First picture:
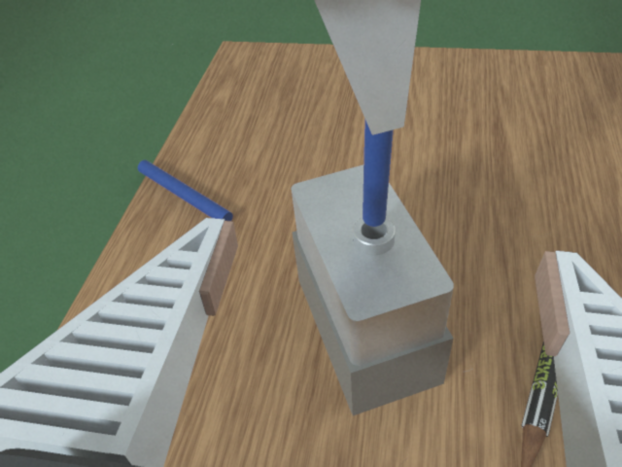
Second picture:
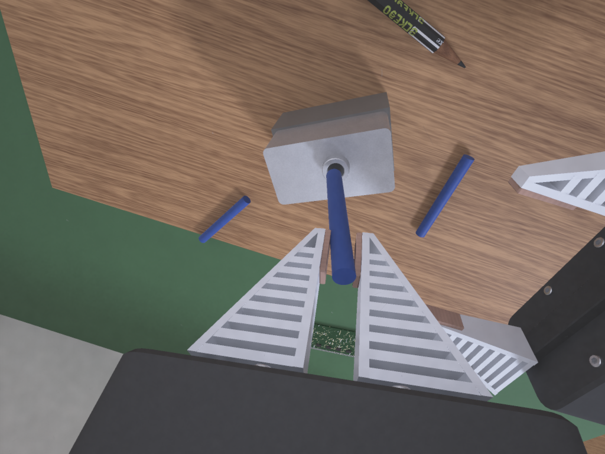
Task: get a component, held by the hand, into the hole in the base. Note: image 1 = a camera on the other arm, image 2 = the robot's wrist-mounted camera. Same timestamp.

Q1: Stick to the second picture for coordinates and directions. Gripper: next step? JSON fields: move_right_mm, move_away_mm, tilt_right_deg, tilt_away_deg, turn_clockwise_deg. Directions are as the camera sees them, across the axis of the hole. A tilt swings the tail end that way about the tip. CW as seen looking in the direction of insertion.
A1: {"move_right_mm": 0.5, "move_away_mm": 0.1, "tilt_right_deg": -7, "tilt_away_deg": 1, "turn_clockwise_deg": 0}
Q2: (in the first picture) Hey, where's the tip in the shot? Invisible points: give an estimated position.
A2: (374, 217)
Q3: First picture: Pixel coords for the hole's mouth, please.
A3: (373, 228)
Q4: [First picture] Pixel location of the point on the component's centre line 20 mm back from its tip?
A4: (376, 183)
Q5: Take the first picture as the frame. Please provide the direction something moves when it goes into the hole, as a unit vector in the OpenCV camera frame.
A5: [0.07, 0.68, 0.73]
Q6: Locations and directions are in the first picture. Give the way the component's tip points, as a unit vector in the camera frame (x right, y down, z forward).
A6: [0.06, 0.58, 0.81]
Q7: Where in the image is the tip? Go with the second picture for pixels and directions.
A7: (333, 175)
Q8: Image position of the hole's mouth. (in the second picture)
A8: (335, 171)
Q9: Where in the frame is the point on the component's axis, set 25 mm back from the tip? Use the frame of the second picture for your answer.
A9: (336, 198)
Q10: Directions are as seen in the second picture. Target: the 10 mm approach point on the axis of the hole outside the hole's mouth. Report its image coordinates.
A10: (334, 179)
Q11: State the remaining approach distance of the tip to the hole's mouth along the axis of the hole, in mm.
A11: 6.2 mm
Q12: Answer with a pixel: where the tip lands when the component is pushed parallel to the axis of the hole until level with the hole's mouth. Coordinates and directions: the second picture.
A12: (334, 171)
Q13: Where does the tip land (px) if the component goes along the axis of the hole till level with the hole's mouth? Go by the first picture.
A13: (374, 227)
